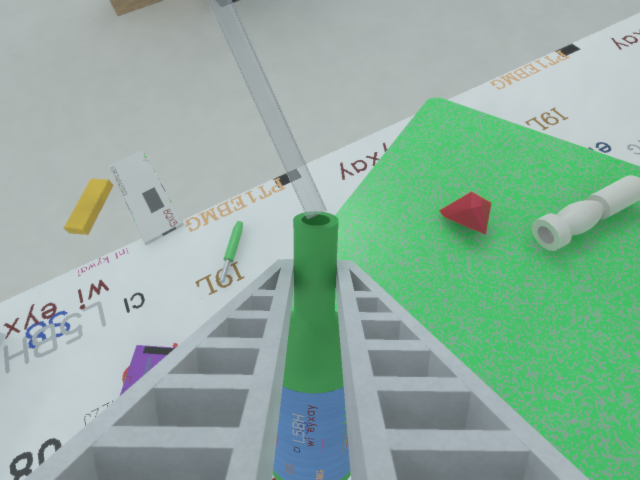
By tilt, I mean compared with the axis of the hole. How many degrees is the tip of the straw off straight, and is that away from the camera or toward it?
23.9°, toward the camera
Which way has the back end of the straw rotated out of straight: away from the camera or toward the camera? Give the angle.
Away from the camera, 23.9°
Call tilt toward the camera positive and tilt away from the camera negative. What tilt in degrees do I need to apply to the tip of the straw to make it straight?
-23.9°
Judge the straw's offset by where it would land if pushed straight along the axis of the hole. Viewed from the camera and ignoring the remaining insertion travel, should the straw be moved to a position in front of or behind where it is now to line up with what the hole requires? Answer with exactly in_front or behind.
behind
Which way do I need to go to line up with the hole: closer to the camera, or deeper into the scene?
Deeper into the scene.
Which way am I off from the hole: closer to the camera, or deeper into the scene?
Closer to the camera.
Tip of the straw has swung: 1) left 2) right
2
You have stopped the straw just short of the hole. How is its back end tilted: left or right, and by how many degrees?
Left, 25.5°
